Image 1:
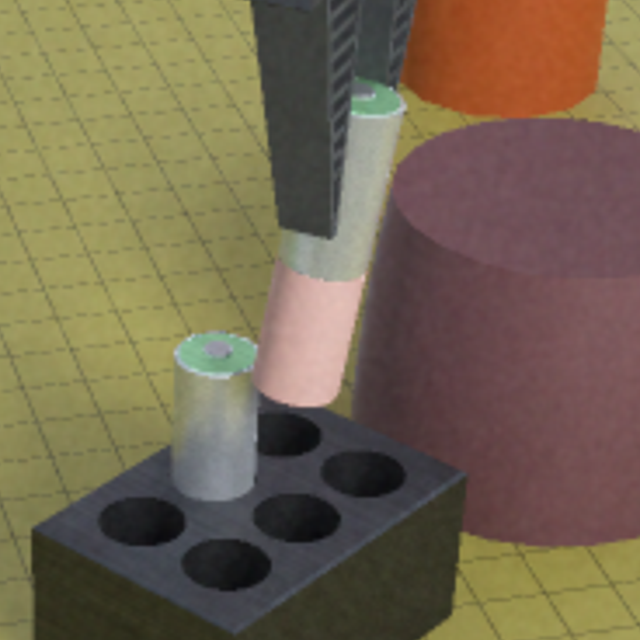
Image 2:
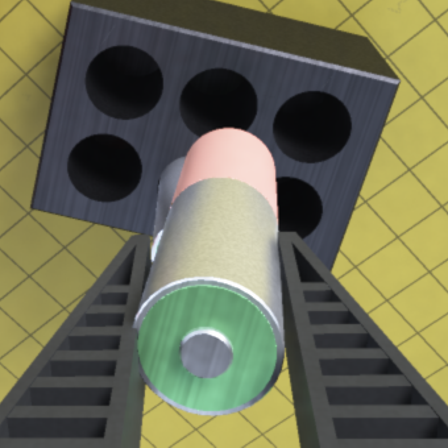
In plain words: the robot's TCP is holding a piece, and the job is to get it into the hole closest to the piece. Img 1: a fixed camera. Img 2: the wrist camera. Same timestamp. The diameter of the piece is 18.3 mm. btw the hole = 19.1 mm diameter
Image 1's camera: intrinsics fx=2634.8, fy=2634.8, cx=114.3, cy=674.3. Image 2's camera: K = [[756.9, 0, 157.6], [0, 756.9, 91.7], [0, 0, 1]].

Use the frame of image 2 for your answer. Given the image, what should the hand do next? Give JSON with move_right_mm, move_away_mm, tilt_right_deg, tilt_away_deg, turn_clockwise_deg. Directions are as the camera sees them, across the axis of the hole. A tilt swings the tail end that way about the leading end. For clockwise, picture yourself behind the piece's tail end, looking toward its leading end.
{"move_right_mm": -1.3, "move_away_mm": -1.7, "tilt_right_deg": 4, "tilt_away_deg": 7, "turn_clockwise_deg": 0}
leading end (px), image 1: [294, 384]
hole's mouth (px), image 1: [296, 517]
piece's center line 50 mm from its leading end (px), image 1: [343, 165]
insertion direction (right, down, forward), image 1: [-0.01, 0.79, 0.61]
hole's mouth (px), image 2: [218, 105]
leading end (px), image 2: [229, 171]
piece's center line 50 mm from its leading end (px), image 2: [214, 289]
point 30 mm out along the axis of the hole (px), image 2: [221, 156]
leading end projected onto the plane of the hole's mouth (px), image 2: [224, 111]
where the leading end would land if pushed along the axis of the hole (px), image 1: [286, 519]

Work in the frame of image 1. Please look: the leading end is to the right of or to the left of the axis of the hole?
left
